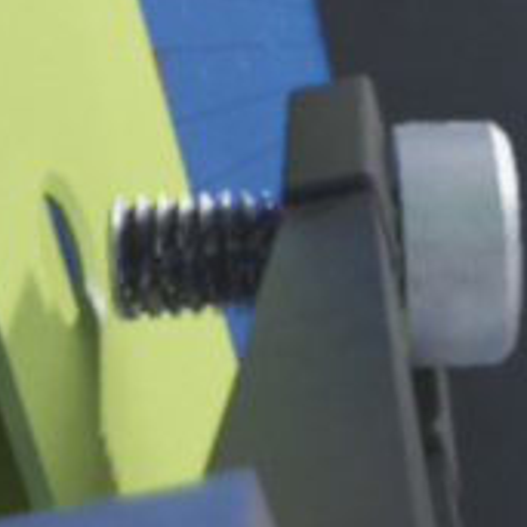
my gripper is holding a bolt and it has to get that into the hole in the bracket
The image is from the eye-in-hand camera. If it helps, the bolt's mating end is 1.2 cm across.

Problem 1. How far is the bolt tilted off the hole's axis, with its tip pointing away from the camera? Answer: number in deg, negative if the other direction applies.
-7

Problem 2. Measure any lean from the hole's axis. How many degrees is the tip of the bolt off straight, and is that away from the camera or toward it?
7°, toward the camera

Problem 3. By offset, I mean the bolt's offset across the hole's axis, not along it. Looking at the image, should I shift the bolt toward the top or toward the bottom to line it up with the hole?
Shift it toward the top of the image.

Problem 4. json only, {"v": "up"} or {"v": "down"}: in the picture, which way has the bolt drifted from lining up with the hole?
{"v": "down"}

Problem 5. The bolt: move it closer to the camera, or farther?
Closer

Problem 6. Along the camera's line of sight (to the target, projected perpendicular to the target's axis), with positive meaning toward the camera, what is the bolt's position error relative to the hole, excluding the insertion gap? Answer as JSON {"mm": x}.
{"mm": -2.2}

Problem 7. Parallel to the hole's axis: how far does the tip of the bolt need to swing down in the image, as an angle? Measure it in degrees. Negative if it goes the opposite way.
9

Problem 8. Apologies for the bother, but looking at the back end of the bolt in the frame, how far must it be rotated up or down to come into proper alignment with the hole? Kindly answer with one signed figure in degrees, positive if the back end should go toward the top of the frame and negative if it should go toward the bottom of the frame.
+9°
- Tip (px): (116, 260)
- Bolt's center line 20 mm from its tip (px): (334, 250)
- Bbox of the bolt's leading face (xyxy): [106, 198, 125, 323]
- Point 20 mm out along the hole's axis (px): (287, 212)
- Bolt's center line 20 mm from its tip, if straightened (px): (328, 216)
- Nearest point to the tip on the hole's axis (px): (107, 250)
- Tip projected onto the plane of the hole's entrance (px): (81, 268)
